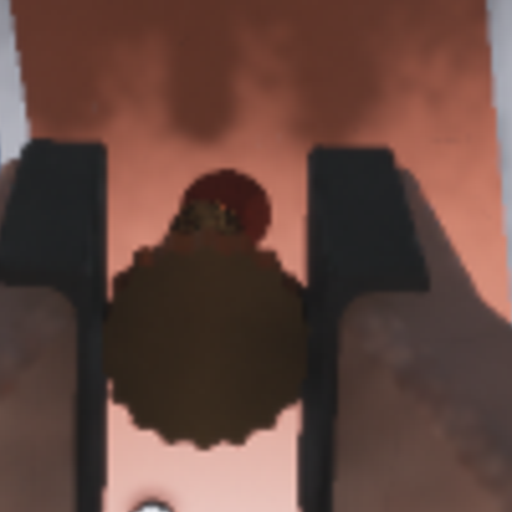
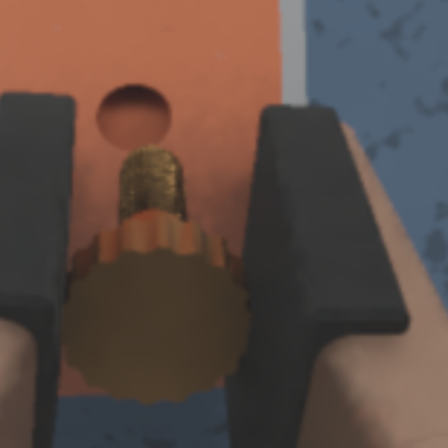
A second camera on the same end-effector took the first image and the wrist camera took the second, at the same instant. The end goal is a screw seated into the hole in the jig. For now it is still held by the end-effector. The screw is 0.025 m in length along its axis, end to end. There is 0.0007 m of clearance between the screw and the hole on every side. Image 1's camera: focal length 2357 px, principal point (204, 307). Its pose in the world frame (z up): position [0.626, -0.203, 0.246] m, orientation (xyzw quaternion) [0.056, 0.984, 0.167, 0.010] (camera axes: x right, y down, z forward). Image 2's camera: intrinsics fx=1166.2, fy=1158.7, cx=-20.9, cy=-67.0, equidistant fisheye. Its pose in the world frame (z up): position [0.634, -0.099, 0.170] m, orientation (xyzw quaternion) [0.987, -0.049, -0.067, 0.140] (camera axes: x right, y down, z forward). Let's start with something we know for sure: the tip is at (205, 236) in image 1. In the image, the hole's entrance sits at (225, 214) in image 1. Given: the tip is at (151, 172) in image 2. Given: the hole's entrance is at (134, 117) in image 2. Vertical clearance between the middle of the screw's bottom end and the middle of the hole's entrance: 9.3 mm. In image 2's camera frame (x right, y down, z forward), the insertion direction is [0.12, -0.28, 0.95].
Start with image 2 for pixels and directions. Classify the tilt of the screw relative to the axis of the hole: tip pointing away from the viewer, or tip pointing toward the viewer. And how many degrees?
0°

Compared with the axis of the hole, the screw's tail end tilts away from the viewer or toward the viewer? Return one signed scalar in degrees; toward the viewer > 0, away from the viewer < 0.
0

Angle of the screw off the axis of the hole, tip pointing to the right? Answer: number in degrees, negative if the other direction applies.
0

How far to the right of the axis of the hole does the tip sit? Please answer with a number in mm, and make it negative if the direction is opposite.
1.5

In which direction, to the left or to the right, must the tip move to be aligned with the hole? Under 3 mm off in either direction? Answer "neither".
neither

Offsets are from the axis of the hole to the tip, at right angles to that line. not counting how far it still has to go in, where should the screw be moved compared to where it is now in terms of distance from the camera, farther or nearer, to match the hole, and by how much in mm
nearer, 1.2 mm

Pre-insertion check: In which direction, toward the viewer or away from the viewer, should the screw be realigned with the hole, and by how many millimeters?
Toward the viewer, 1.2 mm
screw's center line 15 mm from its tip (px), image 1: (205, 302)
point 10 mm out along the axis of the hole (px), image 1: (226, 253)
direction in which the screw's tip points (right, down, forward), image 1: [0.00, -0.33, 0.94]
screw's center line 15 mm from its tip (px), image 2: (153, 260)
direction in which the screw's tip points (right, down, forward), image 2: [0.12, -0.28, 0.95]
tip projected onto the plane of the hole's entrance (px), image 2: (149, 128)
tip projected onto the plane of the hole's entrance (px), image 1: (205, 201)

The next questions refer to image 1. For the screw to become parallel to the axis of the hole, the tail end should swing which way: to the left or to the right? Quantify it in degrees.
0°

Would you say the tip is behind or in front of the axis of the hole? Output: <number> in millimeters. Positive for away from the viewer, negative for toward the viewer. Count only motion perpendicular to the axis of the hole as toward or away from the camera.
-1.1

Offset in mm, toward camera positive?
1.1 mm
